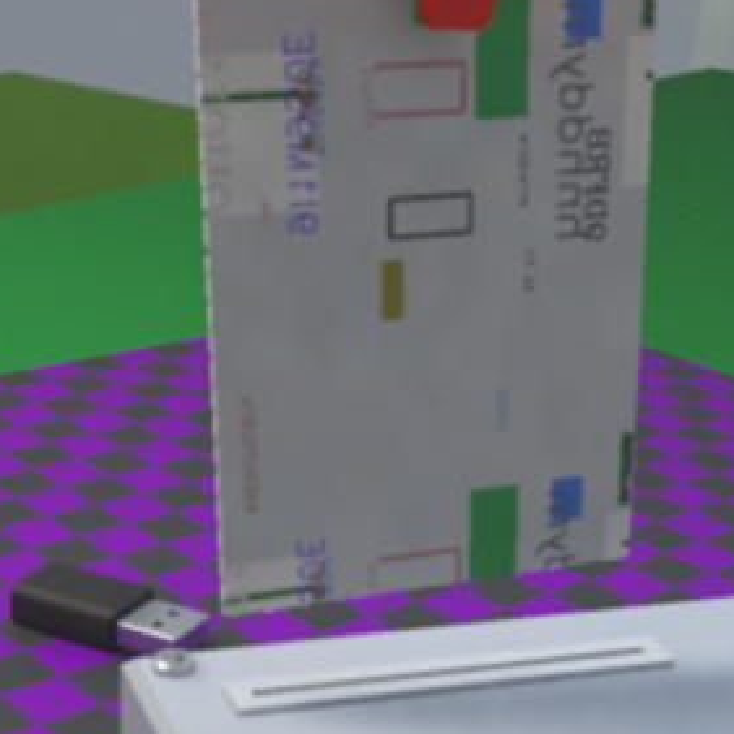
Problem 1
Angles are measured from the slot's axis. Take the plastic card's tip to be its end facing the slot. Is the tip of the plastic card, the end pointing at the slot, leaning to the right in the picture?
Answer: Yes
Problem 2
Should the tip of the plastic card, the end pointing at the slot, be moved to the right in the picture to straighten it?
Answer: No
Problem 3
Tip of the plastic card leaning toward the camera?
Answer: Yes
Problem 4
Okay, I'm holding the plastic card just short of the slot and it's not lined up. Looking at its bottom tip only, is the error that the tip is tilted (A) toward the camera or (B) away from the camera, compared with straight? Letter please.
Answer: A
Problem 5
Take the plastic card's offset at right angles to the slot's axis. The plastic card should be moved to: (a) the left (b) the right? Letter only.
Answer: b
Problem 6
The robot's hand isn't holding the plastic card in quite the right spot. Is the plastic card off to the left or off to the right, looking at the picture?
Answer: It's off to the left.
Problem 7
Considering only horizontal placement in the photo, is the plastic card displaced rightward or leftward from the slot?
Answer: It's displaced leftward.
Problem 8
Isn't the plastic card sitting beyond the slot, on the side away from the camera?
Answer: No
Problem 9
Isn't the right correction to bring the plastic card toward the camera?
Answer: No
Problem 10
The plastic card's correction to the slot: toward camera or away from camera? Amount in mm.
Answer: Away from camera, 1.5 mm.
